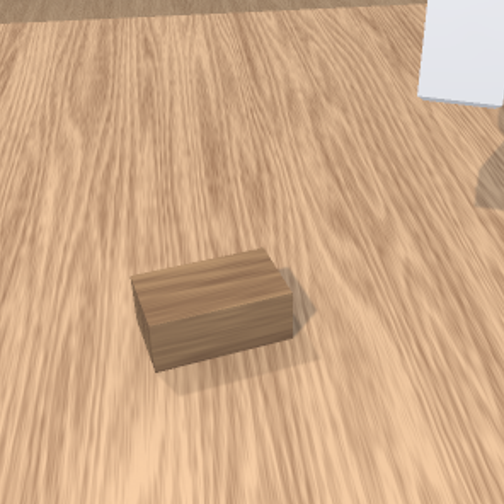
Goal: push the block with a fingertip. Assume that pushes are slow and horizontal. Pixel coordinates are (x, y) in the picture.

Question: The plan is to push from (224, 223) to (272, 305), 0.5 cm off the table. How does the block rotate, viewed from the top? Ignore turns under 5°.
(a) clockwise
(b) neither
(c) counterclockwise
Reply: a

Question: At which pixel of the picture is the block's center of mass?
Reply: (212, 307)
